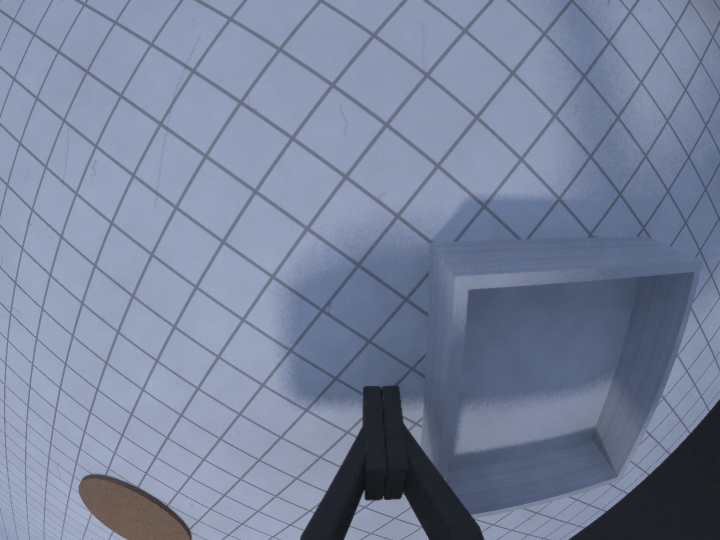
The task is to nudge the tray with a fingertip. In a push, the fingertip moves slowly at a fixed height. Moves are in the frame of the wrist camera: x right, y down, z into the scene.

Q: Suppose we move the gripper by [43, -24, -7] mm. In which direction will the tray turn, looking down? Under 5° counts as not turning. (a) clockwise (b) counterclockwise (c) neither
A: a

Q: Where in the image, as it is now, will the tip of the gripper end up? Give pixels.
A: [499, 346]
